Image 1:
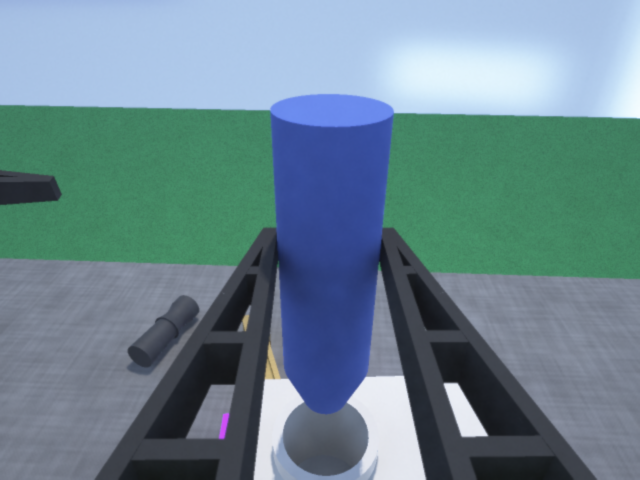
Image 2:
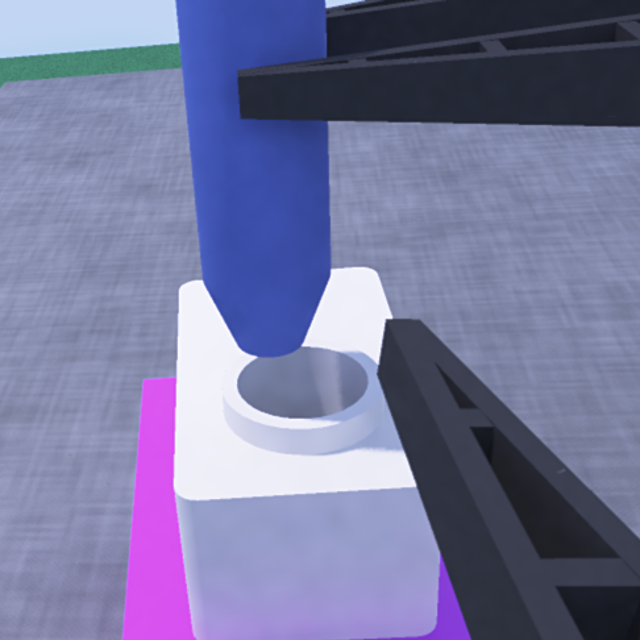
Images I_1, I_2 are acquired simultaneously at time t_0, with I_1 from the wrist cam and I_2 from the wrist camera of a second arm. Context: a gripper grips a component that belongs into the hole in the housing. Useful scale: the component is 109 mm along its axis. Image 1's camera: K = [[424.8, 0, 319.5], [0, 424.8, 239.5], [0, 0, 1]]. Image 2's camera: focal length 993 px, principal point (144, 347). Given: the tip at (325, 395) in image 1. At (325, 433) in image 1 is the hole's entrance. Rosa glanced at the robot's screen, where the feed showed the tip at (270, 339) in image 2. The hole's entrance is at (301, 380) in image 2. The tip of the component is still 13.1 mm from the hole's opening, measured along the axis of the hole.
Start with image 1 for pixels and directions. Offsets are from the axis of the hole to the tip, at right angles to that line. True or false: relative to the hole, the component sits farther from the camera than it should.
True

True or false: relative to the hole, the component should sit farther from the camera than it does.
False

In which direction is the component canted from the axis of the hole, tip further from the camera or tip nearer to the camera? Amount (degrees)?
0.0°

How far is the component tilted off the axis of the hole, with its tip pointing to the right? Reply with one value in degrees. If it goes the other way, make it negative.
0.0
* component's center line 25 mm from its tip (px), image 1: (326, 348)
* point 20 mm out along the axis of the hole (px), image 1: (326, 399)
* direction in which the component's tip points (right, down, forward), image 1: [-0.01, 0.85, 0.53]
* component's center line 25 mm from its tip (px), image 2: (264, 249)
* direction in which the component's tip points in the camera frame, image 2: [0.12, 0.85, 0.52]
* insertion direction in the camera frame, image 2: [0.12, 0.85, 0.52]
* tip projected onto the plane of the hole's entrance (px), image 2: (272, 382)
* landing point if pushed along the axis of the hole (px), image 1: (324, 416)

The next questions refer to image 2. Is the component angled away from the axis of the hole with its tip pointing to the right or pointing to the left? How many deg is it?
0.0°
